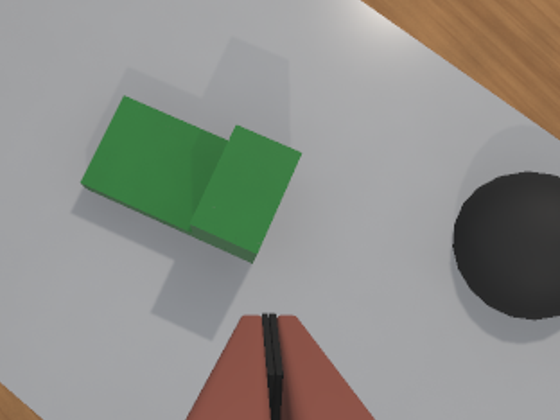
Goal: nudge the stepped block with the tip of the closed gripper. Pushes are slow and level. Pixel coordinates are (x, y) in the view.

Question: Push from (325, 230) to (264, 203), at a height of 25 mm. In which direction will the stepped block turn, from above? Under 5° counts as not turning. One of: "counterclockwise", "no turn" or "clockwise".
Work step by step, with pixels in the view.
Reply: In the view, it goes mostly left.
The center of mass is at (209, 185). Projected to the push's height, it's at (208, 180).
The push's line passes through the center of mass.
Pushing left, through the center of mass, slides it with almost no turn.
Answer: no turn
